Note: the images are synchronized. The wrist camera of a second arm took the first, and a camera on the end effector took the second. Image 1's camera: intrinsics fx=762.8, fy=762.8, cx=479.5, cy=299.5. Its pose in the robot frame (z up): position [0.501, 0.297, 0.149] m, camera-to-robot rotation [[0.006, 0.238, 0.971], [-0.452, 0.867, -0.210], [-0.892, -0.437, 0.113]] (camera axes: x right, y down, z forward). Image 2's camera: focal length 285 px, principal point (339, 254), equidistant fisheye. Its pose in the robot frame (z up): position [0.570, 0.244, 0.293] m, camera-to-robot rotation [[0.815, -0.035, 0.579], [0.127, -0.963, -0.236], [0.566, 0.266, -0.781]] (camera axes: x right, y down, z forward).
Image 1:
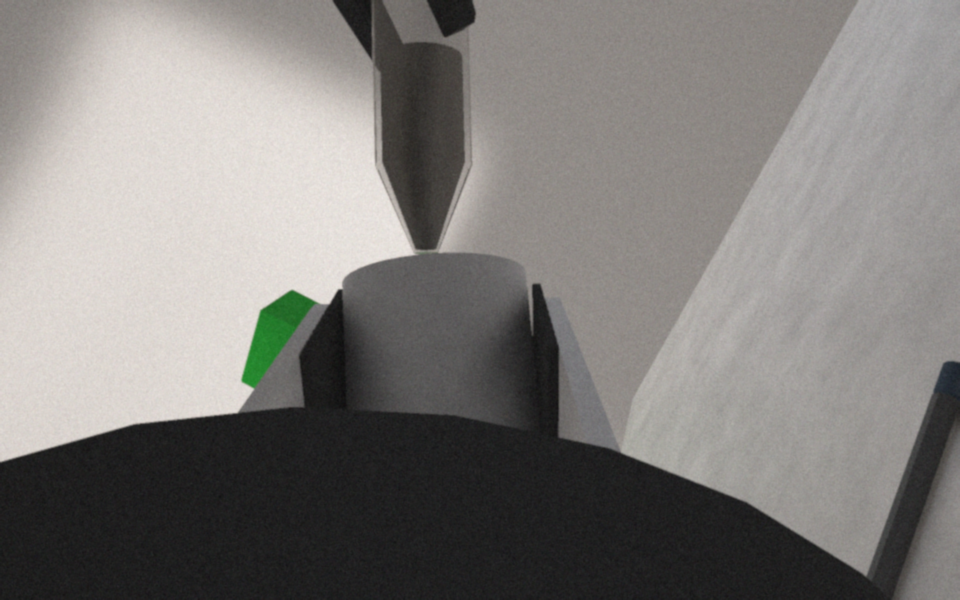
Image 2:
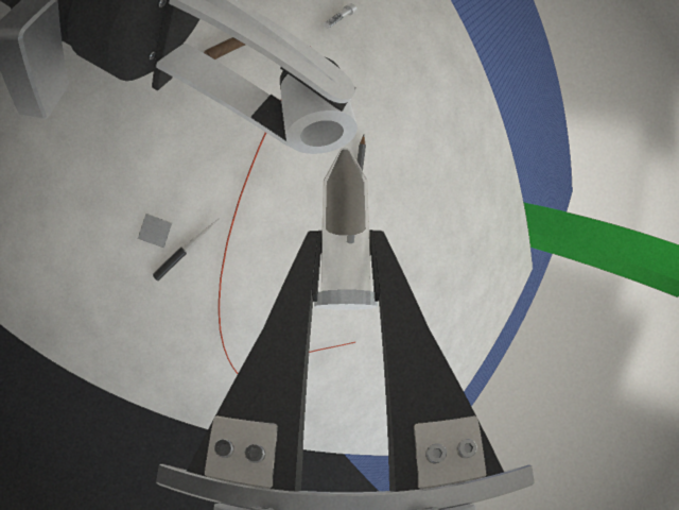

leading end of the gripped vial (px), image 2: (345, 150)
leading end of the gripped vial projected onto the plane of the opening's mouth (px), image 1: (428, 294)
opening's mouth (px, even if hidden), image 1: (434, 280)
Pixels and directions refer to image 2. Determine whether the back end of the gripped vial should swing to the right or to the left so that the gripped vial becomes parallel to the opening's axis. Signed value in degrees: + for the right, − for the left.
10
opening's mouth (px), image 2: (322, 134)
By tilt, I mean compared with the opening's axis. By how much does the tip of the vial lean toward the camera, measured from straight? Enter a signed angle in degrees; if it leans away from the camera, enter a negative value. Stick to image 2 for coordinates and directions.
-5°
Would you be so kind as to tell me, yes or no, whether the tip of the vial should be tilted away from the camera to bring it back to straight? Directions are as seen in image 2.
No
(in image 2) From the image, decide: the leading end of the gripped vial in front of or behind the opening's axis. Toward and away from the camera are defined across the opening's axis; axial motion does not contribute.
behind
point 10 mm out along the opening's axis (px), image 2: (325, 151)
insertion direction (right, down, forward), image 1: [0.08, 0.97, -0.24]
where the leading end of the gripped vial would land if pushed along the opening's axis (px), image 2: (341, 136)
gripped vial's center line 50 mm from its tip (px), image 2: (345, 251)
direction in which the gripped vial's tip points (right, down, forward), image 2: [0.00, -0.96, 0.27]
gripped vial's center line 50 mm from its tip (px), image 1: (420, 10)
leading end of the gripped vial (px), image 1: (425, 253)
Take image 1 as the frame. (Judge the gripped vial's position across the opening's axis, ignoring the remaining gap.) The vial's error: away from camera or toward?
Away from the camera.
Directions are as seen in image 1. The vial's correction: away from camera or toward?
Toward the camera.
